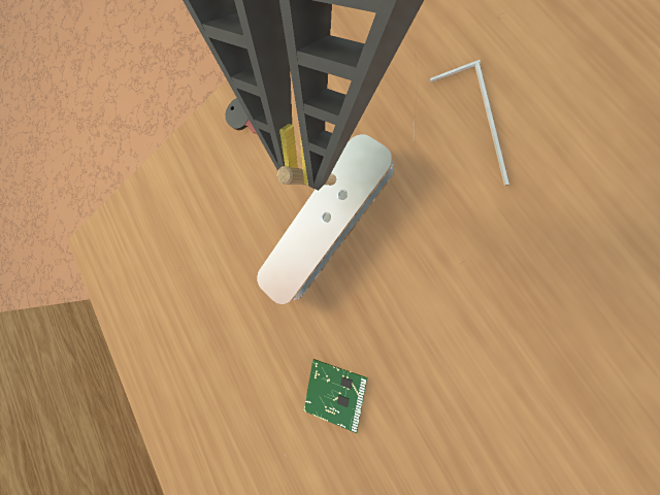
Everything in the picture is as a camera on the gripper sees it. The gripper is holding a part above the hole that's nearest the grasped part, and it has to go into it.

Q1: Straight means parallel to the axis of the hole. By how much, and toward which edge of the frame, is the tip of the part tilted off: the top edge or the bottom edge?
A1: 13° toward the top edge
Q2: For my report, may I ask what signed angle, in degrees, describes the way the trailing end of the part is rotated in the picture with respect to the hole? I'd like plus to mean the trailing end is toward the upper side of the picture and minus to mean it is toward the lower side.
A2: -13°
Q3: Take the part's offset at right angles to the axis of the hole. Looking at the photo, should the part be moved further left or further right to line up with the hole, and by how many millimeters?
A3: Further left, 5 mm
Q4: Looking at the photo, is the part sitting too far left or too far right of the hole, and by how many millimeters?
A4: Too far right, 5 mm
